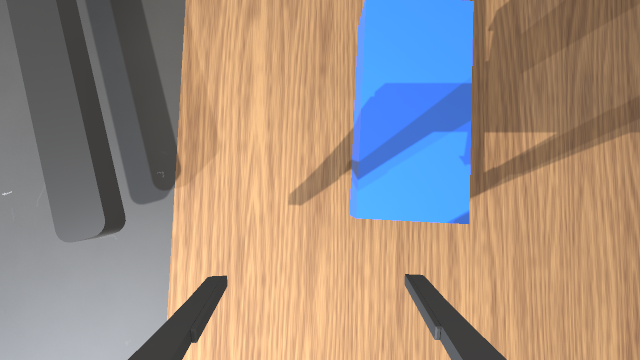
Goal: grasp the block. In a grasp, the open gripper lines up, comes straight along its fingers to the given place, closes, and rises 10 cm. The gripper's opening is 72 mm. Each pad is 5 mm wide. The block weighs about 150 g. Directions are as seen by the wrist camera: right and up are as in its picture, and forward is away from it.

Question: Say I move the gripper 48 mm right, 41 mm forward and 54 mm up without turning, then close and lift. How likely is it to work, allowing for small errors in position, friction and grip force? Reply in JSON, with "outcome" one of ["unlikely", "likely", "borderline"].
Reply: {"outcome": "likely"}
